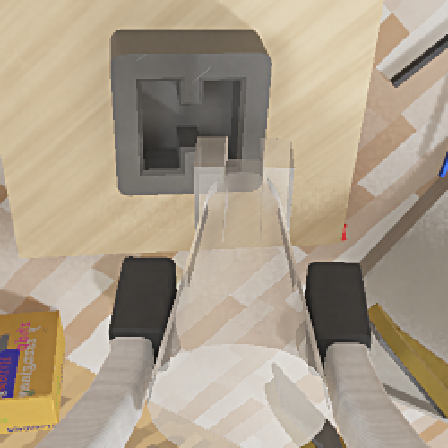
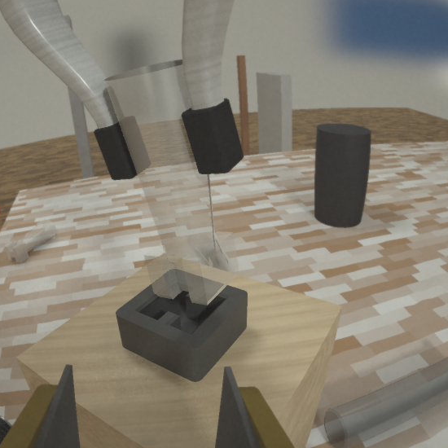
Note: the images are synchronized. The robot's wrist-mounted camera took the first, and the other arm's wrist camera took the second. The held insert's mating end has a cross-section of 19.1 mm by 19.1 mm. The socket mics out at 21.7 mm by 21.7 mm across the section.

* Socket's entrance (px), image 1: (191, 128)
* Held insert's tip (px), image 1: (243, 174)
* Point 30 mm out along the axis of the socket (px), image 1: (206, 200)
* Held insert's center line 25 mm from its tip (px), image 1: (241, 241)
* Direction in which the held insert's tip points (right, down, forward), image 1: [0.04, -0.59, 0.81]
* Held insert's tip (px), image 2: (197, 286)
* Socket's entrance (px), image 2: (182, 303)
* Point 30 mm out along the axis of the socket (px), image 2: (175, 223)
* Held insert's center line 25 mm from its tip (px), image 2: (181, 208)
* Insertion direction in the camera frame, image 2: [0.11, 0.87, 0.48]
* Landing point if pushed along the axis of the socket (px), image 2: (199, 319)
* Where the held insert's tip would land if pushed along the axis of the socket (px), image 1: (234, 145)

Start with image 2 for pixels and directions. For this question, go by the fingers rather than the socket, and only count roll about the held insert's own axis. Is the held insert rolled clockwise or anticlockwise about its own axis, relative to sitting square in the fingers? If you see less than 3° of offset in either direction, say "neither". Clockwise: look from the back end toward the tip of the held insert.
neither

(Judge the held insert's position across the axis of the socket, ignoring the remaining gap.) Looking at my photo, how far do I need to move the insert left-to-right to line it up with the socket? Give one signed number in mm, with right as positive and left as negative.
-5.3 mm

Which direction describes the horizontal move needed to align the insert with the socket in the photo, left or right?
Left

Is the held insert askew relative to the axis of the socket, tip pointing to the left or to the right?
Right

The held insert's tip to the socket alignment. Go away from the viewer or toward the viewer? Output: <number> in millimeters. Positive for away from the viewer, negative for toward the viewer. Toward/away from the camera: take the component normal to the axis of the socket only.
9.7

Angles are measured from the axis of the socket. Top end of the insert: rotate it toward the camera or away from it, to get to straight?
Toward

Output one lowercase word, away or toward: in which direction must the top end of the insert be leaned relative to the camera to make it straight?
toward
